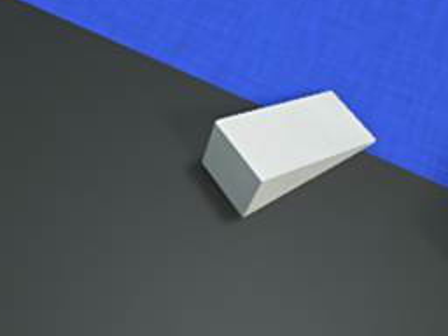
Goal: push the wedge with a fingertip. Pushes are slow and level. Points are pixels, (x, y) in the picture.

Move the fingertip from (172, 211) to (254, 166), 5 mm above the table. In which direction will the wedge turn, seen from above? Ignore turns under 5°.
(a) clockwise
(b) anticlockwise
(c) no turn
c
